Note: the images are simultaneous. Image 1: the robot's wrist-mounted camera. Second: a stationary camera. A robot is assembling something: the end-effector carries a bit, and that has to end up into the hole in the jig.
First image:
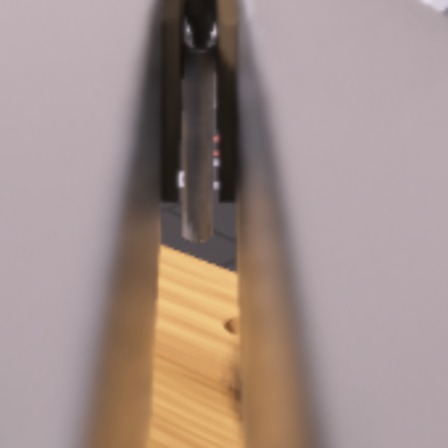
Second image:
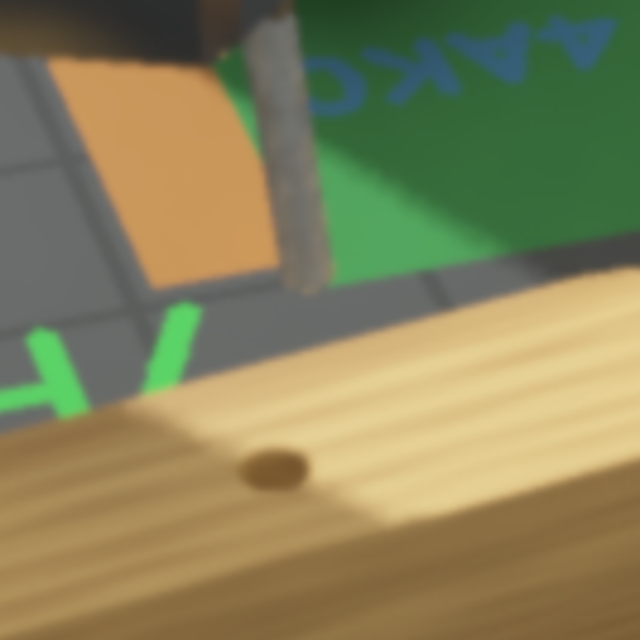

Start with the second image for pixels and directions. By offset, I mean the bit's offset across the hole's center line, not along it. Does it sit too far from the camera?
Yes.

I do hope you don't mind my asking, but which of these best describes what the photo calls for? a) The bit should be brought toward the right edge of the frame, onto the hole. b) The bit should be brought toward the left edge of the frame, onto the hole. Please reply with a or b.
b

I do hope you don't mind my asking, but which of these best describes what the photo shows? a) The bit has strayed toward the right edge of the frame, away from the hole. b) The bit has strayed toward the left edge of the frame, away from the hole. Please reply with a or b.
a

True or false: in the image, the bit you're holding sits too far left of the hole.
False

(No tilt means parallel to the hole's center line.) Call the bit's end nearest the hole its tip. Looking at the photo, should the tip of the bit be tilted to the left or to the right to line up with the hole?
To the left.

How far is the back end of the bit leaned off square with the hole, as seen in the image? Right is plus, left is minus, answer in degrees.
-6°

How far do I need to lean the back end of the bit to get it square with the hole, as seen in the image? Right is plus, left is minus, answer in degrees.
6°

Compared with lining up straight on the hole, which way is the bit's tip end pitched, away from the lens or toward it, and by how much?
Toward the lens, 3°

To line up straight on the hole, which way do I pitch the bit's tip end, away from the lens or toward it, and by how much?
Away from the lens, 3°
